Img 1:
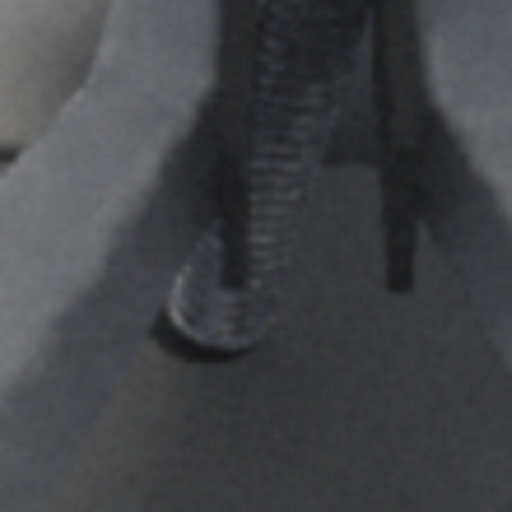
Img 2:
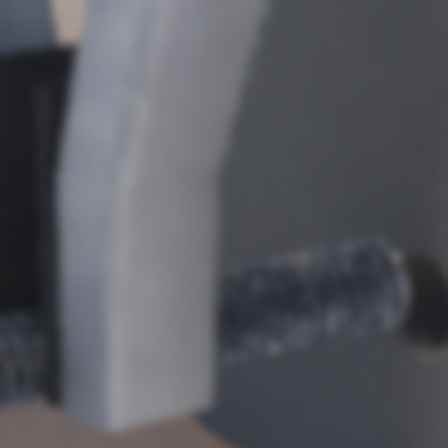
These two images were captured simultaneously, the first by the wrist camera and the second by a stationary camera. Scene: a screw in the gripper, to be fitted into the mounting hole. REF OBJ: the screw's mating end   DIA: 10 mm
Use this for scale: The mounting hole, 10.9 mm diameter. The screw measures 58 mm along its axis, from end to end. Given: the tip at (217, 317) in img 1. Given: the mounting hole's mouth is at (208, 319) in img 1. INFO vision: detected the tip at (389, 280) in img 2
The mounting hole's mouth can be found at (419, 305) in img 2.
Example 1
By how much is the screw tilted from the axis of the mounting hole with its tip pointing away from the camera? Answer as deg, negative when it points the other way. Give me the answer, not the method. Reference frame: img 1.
-5
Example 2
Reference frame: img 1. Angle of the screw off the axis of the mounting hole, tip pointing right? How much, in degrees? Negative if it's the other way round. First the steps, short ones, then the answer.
Tip at (217, 317)
30 mm back along its center line: (299, 53)
If it were straight, that would be at (213, 60)
The difference has a component of 87.2 px right
At about 11.34 px/mm, that's 87.2 / 11.34 = 7.7 mm
Its rear end leans asin(7.7 / 30) = 15° that way, so its tip points left
=> -15
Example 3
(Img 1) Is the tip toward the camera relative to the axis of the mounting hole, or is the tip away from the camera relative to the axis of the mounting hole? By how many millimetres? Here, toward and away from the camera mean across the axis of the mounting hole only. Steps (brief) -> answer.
Img 1: tip at (217, 317), mounting hole at (208, 319)
Img 2: tip at (389, 280), mounting hole at (419, 305)
Let g be the gap along the axis, d the offset away from img 1's camera, and s the offset to the right in img 1
s ≈ 0.9 mm
In img 1 it looks 0.2 mm out along the axis: 0.74 g + 0.68 d = 0.2
In img 2 it looks -3.4 mm across the axis (down is positive): 0.95 d - 0.32 s = -3.4
Solving: g = 3.3 mm, d = -3.3 mm
=> toward, 3.3 mm
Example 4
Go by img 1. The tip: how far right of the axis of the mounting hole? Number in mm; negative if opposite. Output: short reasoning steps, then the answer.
Tip at (217, 317), mounting hole at (208, 319)
Gap along the axis ≈ 3.3 mm
Pushed straight in, it lands at (217, 342)
Its miss has a component of 9.0 px right
Scale that way ≈ 10.2 px/mm
Offset = 9.0 / 10.2 = 0.9 mm
=> 0.9
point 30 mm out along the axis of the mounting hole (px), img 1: (203, 69)
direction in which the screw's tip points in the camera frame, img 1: [-0.26, 0.86, 0.44]
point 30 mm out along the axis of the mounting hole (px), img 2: (192, 357)
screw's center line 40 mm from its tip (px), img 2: (30, 357)
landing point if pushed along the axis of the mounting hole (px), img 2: (413, 275)
